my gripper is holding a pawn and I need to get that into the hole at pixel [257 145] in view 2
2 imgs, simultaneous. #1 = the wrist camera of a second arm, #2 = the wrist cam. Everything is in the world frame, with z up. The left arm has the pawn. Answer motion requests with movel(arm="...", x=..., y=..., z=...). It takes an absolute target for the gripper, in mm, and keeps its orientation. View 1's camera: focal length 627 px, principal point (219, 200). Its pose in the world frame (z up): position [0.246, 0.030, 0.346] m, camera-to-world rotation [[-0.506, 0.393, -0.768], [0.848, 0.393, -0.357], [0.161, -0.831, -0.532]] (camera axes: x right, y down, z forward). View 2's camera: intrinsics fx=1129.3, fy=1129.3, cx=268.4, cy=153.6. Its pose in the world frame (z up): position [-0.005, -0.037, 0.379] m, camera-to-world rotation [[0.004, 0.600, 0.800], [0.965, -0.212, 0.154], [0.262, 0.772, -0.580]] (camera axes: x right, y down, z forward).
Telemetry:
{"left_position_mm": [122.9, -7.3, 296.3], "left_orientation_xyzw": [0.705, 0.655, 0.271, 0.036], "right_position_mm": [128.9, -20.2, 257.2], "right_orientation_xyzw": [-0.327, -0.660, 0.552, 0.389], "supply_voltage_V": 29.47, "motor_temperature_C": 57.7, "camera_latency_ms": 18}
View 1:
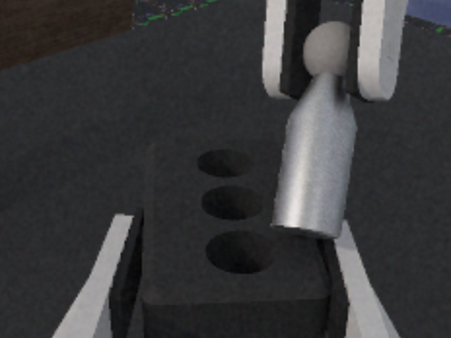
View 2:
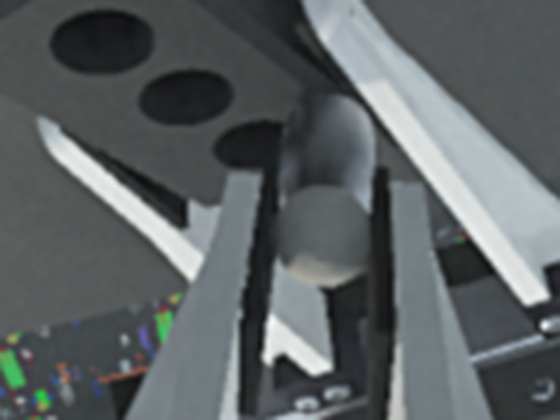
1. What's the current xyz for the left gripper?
[122.9, -7.3, 296.3]
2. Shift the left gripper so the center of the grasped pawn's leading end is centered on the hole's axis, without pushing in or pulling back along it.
movel(arm="left", x=130.1, y=-18.2, z=294.4)
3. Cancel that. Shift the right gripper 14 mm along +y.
movel(arm="right", x=128.9, y=-6.2, z=257.2)
